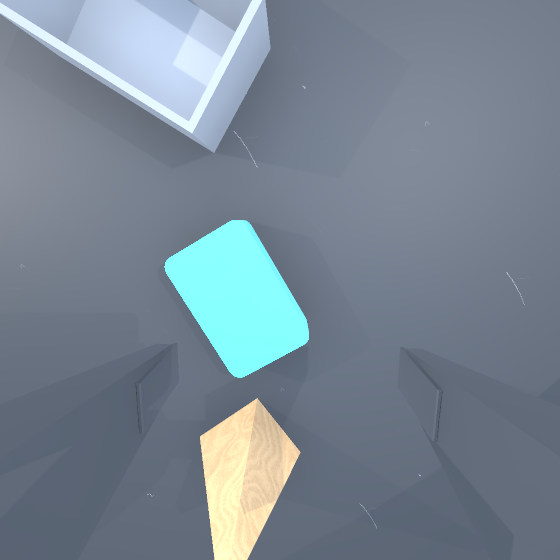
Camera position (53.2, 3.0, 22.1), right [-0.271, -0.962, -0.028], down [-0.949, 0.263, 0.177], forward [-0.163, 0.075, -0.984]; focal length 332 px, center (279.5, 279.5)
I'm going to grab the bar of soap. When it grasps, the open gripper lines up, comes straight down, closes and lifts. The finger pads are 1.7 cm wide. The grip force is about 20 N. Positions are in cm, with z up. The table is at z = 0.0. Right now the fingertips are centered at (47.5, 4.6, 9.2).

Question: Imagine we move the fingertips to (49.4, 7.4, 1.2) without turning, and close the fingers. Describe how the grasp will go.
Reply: It's held firmly, and lifts cleanly.

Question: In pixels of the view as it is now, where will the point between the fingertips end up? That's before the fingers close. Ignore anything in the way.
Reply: (239, 296)
